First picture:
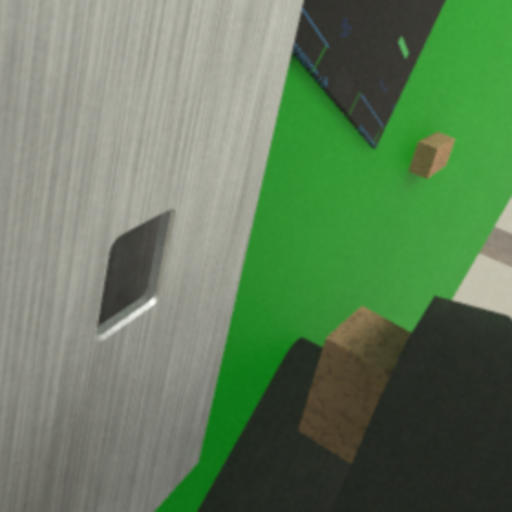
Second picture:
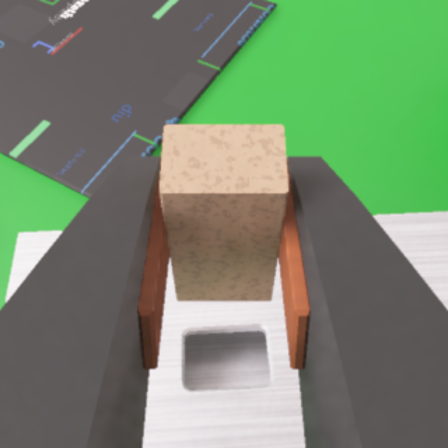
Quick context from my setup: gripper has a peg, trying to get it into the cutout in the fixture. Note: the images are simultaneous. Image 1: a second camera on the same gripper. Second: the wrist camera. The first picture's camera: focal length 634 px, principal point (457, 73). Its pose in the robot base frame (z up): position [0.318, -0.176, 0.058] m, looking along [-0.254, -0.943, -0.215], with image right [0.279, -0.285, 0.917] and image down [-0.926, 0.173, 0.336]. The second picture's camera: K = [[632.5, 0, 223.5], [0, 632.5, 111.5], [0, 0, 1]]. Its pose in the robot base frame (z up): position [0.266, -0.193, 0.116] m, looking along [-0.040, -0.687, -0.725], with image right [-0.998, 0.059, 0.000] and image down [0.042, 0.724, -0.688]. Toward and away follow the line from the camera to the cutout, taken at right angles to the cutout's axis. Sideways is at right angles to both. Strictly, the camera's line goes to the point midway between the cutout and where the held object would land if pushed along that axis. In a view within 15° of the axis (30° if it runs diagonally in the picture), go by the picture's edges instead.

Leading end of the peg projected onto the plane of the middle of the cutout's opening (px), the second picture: (224, 356)
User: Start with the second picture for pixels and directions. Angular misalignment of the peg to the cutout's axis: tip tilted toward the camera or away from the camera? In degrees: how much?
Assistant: Away, 5.1°
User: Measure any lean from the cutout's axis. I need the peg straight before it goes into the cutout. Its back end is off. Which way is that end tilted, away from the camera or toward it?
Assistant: Toward the camera.
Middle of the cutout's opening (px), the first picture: (137, 273)
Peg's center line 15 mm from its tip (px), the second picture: (223, 216)
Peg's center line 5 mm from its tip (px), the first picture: (368, 387)
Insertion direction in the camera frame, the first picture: [-0.92, -0.34, 0.22]
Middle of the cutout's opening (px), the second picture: (226, 356)
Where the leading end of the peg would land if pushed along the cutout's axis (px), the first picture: (138, 270)
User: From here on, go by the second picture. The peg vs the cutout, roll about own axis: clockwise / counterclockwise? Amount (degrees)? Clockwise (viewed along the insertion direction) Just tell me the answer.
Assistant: Clockwise, 3.4°
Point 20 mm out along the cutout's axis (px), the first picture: (272, 340)
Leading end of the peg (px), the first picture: (331, 366)
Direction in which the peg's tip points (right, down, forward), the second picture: [0.00, 0.62, 0.78]
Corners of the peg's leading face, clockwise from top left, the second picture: (178, 243), (269, 243), (272, 301), (176, 301)
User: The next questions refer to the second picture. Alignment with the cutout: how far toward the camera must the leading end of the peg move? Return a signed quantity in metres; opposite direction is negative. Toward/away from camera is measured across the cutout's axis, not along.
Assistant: 0.0000
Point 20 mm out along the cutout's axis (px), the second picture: (227, 299)
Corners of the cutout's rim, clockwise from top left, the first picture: (114, 241), (174, 209), (157, 299), (97, 341)
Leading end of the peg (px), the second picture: (224, 271)
